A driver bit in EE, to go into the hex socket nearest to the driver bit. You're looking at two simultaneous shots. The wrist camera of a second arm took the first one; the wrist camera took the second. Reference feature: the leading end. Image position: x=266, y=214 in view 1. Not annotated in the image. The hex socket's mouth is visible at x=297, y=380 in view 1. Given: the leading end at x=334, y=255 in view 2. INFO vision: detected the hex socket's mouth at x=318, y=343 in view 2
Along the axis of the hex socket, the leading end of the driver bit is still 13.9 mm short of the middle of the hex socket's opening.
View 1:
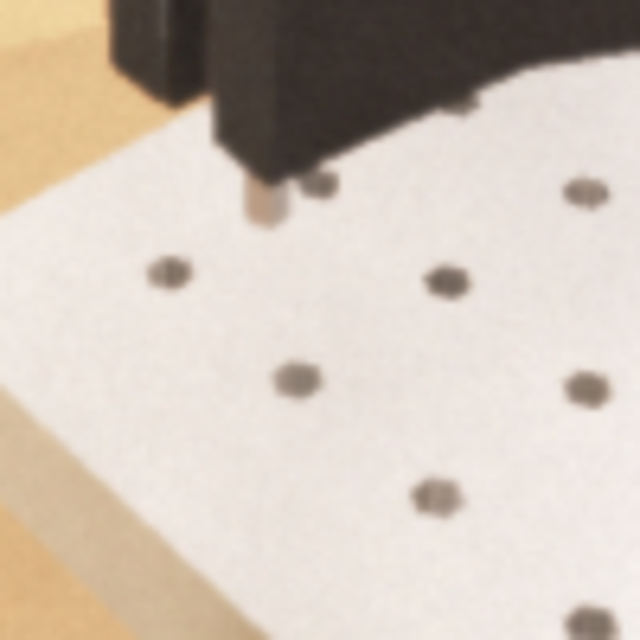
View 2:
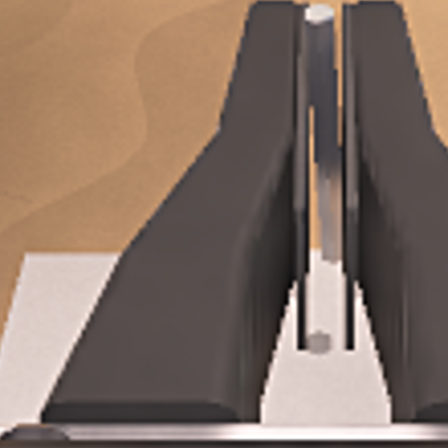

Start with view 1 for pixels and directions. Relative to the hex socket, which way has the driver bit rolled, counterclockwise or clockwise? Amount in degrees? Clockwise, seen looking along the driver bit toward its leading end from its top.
Can't tell exactly from this view: probably between 13° clockwise and 26° counterclockwise. A closer look or another angle would help.

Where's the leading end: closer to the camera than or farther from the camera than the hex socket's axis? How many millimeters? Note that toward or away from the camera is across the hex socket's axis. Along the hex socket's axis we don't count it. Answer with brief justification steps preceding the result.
View 1: leading end at x=266, y=214, hex socket at x=297, y=380
View 2: leading end at x=334, y=255, hex socket at x=318, y=343
Let g be the gap along the axis, d the offset away from view 1's camera, and s the offset to the right in view 1
s ≈ -2.0 mm
In view 1 it looks 10.2 mm out along the axis: 0.68 g + 0.73 d + 0.01 s = 10.2
In view 2 it looks 9.3 mm out along the axis: 0.63 g - 0.53 d - 0.57 s = 9.3
Solving: g = 13.9 mm, d = 1.1 mm
Answer: farther, 1.1 mm
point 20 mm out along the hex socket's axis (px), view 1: x=299, y=151
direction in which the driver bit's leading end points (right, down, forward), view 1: [-0.02, 0.72, 0.69]
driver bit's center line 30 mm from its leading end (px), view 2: x=319, y=25
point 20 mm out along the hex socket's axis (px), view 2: x=314, y=221
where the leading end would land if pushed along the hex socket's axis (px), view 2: x=336, y=337
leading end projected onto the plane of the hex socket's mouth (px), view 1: x=267, y=369

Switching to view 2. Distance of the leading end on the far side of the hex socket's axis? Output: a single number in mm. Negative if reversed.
0.8
